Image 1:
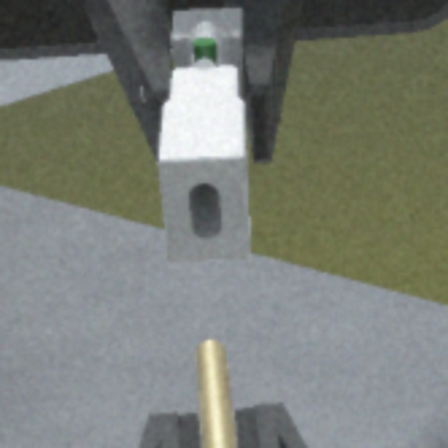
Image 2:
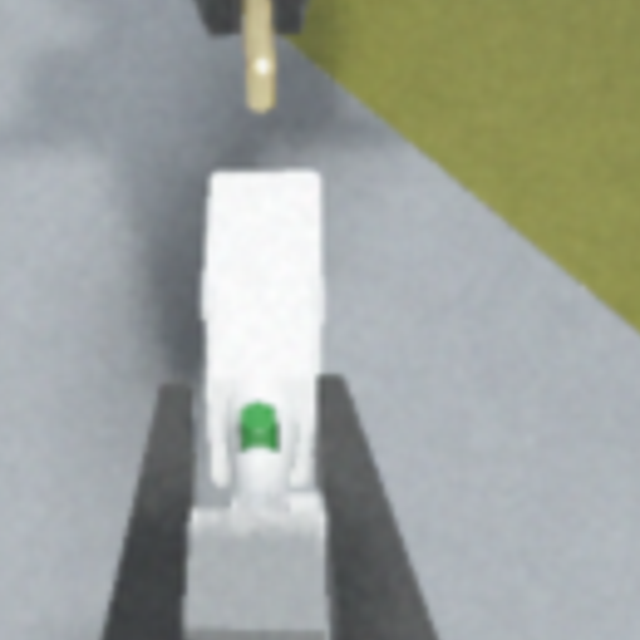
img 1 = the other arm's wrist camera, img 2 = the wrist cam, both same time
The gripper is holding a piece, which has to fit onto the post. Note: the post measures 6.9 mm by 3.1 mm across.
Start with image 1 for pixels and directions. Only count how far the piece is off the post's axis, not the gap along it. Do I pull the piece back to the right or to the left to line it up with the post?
left
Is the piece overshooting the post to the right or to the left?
right
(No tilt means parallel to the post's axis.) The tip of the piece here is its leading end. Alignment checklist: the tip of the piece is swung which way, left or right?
left
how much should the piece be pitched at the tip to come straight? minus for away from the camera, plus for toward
+2°
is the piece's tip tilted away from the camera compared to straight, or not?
yes
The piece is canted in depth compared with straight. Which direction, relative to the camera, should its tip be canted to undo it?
Toward the camera
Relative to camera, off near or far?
Near
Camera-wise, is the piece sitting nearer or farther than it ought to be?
nearer
